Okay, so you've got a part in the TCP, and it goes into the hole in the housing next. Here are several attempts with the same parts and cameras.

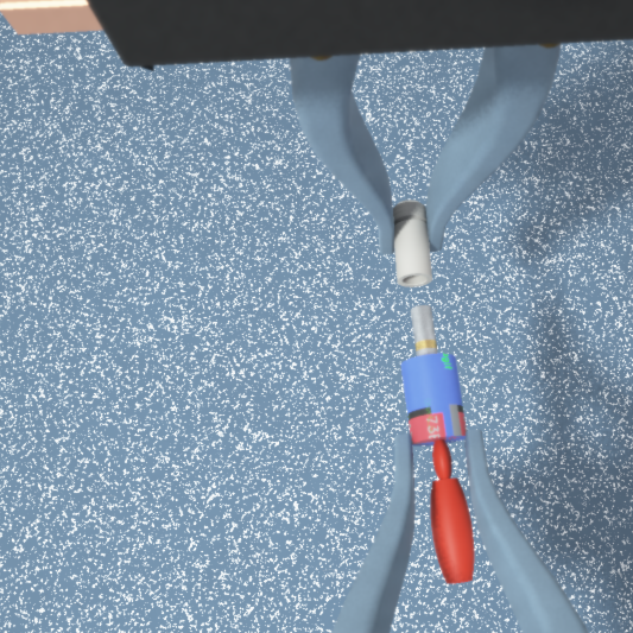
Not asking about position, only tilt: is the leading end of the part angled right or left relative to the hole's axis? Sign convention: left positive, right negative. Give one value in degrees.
3
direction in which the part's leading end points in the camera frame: [-0.13, -0.97, 0.21]

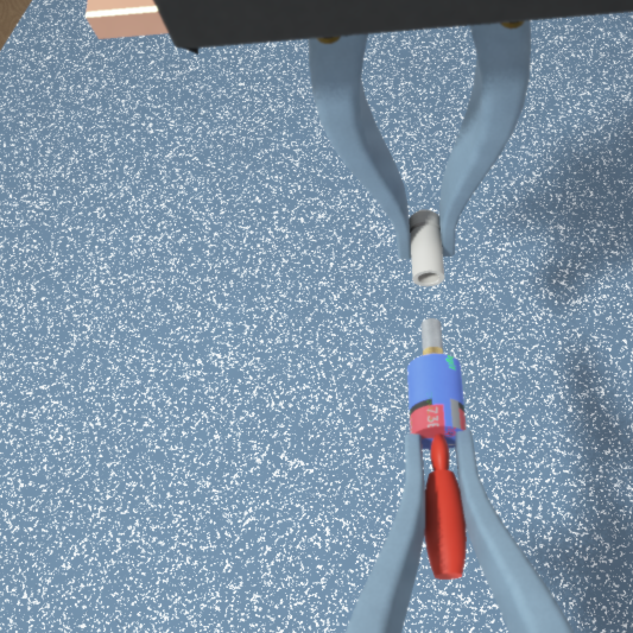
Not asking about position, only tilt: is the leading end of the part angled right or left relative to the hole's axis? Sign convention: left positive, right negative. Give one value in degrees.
0
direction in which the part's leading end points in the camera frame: [-0.04, -0.87, 0.49]

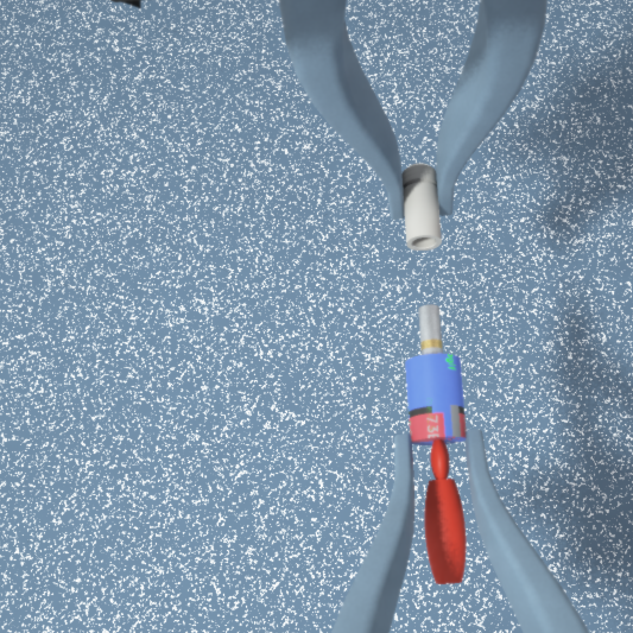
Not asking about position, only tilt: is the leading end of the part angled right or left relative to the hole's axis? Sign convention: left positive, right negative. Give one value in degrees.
0
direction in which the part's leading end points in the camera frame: [-0.06, -0.97, 0.22]
